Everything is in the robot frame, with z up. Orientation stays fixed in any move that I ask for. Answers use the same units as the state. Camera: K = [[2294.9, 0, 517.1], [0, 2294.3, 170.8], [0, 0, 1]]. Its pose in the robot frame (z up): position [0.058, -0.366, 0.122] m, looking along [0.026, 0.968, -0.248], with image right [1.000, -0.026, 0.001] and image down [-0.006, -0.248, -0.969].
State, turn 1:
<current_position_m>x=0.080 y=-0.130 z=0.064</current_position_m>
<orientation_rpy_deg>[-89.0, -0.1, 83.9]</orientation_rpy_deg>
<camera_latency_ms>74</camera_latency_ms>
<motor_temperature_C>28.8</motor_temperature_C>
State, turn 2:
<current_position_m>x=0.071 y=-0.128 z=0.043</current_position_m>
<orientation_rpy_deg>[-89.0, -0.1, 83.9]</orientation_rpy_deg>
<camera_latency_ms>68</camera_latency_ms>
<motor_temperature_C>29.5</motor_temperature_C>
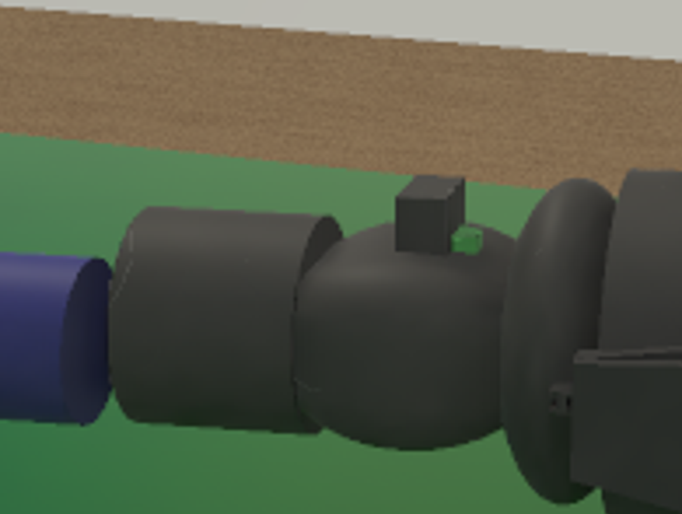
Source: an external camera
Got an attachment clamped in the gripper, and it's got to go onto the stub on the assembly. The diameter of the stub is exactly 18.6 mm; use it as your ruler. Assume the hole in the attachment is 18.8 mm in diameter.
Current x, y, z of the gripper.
x=0.071 y=-0.128 z=0.043
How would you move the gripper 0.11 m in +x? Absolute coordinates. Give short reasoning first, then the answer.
Now at x=0.071 y=-0.128 z=0.043
Move by x=0.110 y=0.000 z=0.000
x: 0.071 + 0.110 = 0.181
y: -0.128 + 0.000 = -0.128
z: 0.043 + 0.000 = 0.043
=> x=0.181 y=-0.128 z=0.043
